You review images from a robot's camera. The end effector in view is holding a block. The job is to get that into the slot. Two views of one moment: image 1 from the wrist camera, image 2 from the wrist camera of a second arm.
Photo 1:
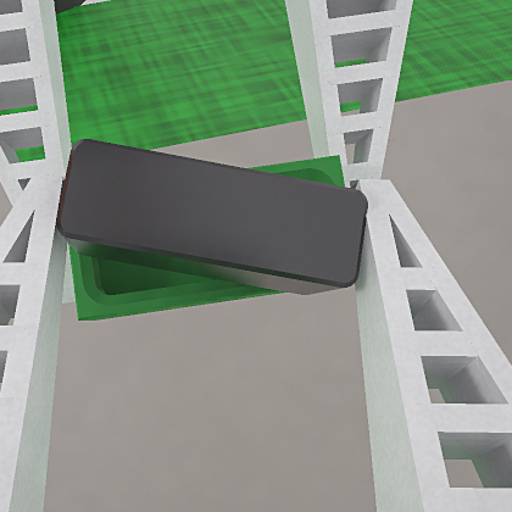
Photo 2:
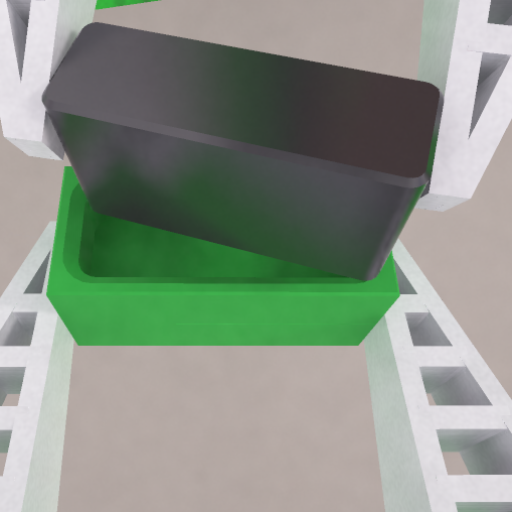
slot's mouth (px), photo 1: (210, 236)
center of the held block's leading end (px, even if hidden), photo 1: (200, 235)
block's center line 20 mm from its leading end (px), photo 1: (213, 215)
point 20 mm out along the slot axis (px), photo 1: (215, 219)
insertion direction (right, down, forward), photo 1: [0.00, 0.12, 0.99]
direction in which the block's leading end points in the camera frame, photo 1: [-0.06, 0.13, 0.99]
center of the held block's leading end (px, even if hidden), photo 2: (237, 206)
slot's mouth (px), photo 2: (222, 225)
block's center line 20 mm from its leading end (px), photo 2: (237, 110)
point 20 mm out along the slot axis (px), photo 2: (229, 142)
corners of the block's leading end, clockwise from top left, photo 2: (123, 142), (388, 202), (372, 281), (91, 209)
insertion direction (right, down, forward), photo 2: [-0.01, 0.45, 0.90]
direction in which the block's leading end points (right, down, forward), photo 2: [0.06, 0.44, 0.89]
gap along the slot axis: 5.3 mm
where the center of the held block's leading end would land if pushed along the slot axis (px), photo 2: (235, 224)
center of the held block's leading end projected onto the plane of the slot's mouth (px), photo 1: (200, 238)
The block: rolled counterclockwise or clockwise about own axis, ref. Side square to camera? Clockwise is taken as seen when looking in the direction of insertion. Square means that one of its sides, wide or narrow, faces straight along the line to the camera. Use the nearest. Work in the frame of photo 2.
clockwise
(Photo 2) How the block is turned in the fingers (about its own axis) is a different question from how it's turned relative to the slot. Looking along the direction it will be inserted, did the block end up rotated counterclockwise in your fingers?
No
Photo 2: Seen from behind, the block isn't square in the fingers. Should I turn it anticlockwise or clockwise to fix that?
anticlockwise
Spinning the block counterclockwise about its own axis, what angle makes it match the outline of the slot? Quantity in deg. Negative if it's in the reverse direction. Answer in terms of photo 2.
18
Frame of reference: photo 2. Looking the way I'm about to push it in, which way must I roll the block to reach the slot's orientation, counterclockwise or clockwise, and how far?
Counterclockwise, 18°.
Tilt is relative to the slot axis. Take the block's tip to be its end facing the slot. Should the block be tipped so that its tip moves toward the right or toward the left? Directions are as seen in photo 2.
Its tip should move toward the left.
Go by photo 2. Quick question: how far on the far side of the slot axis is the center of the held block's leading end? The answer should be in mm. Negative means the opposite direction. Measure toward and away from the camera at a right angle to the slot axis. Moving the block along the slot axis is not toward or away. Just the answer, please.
0.4
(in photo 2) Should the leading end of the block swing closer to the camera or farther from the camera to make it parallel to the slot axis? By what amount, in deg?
0°
